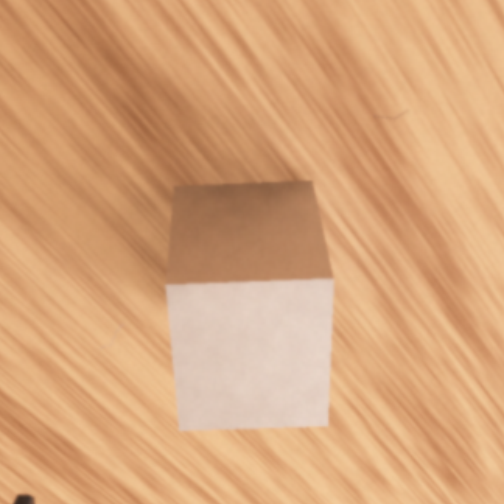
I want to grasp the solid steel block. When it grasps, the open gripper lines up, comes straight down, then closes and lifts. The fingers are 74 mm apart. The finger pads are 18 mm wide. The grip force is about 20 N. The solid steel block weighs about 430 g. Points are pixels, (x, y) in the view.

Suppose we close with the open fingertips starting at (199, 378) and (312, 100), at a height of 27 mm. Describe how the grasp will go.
A finger hits the solid steel block on the way in.
